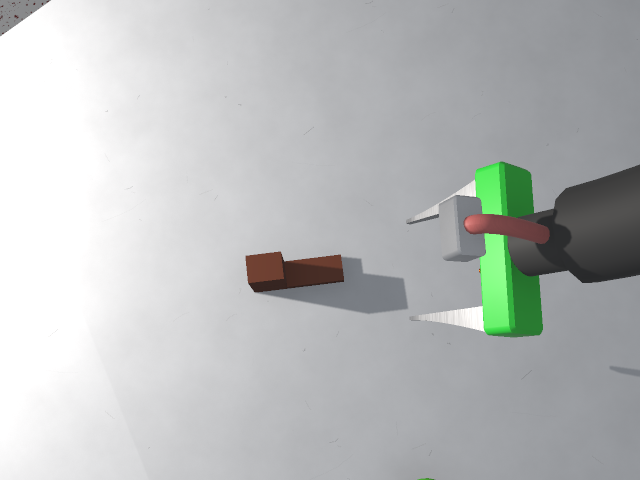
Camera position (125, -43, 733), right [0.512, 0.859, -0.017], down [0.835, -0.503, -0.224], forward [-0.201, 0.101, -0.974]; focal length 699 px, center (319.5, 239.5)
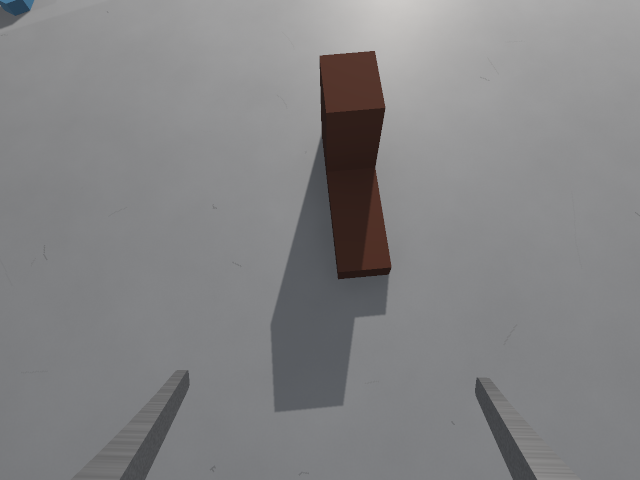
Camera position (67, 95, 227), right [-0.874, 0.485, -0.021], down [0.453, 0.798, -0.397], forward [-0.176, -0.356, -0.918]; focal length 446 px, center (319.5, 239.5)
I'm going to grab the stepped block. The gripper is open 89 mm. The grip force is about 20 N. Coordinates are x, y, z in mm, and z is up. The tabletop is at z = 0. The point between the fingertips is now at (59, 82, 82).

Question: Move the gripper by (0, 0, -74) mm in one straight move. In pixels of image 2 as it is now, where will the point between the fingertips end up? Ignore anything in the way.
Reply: (330, 397)

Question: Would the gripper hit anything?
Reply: No.
